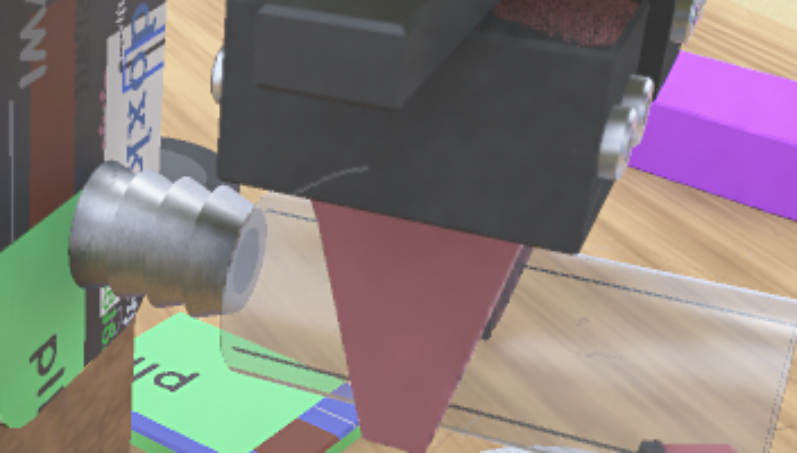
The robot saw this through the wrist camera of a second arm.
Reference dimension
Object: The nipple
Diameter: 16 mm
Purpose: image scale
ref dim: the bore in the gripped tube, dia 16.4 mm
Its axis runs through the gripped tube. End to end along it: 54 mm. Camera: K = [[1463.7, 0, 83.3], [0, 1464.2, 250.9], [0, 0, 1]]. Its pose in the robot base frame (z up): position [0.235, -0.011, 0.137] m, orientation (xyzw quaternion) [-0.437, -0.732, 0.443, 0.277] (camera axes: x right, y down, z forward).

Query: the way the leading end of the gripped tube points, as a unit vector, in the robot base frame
[0.00, -1.00, -0.01]

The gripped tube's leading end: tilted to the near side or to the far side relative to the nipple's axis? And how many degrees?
0°

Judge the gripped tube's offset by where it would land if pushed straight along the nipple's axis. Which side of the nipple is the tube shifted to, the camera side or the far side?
The camera side, 3.9 mm.

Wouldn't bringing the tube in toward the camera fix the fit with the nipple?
No

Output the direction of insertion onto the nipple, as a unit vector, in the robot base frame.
[0.00, -1.00, 0.00]

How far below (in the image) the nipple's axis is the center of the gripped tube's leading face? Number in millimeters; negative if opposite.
2.0

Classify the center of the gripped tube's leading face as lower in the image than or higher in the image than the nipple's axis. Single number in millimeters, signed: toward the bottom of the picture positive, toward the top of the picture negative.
2.0

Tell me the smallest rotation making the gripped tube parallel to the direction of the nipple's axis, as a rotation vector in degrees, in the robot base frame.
[-1, 0, 0]
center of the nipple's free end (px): (246, 260)
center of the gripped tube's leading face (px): (255, 280)
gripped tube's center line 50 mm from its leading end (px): (729, 394)
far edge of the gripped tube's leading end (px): (281, 286)
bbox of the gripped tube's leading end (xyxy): [218, 189, 288, 371]
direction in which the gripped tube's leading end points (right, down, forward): [-0.89, -0.22, 0.41]
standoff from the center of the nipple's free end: 2.8 mm
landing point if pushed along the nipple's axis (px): (232, 275)
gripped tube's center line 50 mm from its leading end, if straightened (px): (728, 399)
